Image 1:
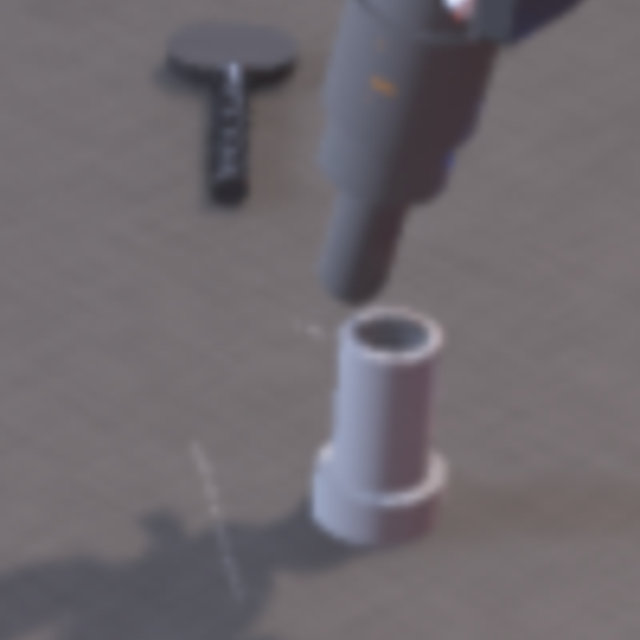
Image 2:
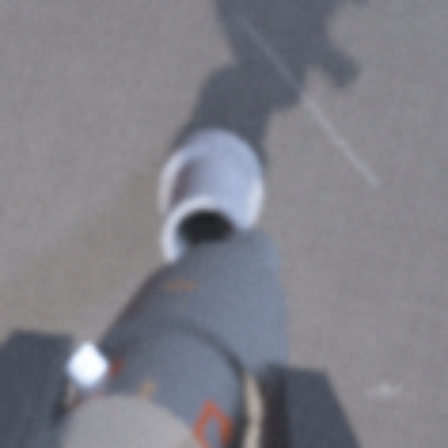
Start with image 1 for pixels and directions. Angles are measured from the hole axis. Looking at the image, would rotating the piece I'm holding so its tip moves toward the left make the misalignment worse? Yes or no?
Yes
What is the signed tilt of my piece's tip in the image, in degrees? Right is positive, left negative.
-9°
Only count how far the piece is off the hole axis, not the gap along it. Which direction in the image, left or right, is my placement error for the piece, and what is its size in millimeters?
Left, 5.8 mm
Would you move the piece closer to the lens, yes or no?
Yes
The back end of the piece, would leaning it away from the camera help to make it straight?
Yes
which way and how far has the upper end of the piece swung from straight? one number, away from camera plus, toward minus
-6°
